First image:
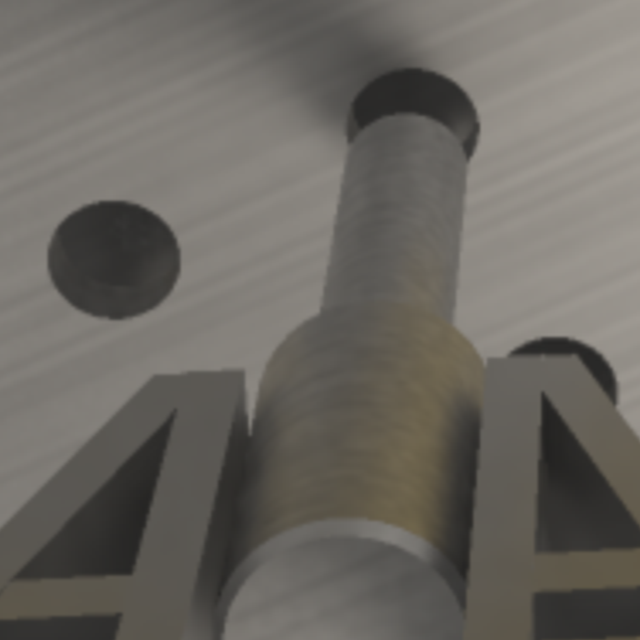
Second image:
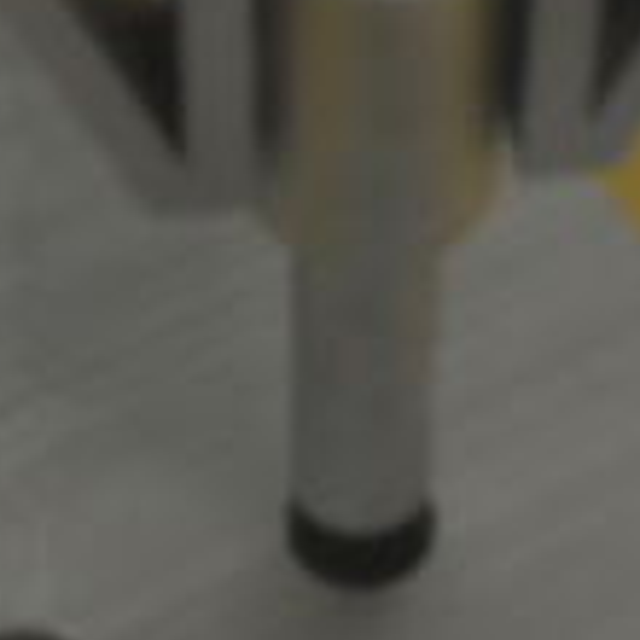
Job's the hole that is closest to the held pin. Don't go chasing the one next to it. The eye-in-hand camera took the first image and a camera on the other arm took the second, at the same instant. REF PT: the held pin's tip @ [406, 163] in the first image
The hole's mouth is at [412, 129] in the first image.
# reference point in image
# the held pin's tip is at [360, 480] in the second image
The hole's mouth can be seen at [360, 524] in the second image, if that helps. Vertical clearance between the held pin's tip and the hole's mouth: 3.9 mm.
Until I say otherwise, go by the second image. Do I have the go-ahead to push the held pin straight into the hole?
Yes. It's lined up and straight, so guide it straight in.
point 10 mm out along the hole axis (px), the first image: [401, 216]
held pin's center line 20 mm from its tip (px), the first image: [381, 359]
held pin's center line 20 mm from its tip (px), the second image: [367, 224]
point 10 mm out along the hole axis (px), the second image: [363, 405]
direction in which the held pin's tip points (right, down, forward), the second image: [-0.05, 0.63, 0.77]
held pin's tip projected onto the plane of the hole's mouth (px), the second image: [359, 526]
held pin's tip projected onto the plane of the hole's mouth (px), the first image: [411, 130]
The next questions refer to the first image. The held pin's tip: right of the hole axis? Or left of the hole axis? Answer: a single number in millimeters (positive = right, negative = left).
-0.1
